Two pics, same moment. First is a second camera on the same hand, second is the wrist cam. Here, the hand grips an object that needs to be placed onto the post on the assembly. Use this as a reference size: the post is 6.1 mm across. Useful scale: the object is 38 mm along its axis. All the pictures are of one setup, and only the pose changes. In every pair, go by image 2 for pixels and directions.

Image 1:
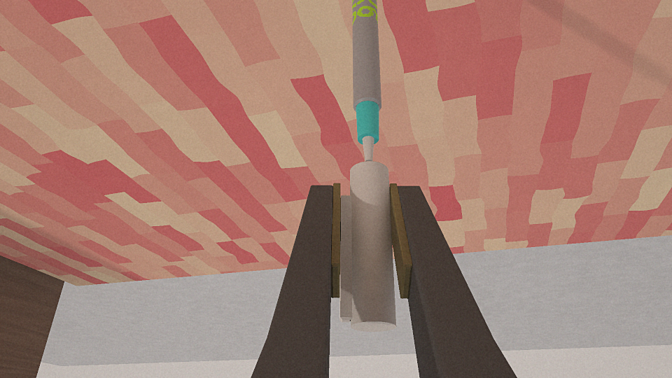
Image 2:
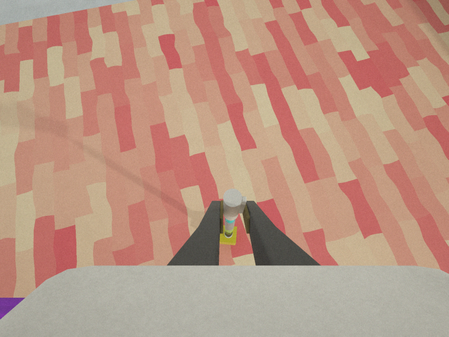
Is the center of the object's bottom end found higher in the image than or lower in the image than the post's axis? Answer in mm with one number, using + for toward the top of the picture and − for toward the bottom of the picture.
0
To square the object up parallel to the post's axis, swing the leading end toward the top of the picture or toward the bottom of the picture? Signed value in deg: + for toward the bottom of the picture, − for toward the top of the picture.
0
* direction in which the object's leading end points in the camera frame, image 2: [0.00, 0.37, 0.93]

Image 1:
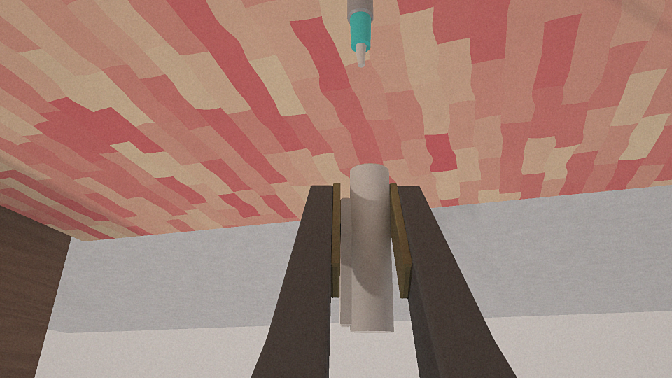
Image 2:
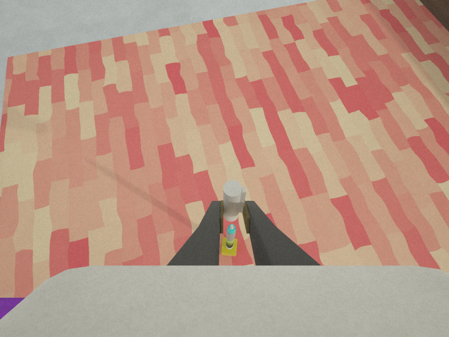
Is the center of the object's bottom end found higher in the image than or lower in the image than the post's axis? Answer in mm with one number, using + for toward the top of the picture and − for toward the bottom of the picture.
0
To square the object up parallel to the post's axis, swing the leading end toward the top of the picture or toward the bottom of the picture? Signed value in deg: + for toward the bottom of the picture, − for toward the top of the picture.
-6
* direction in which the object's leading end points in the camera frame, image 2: [0.00, 0.51, 0.86]
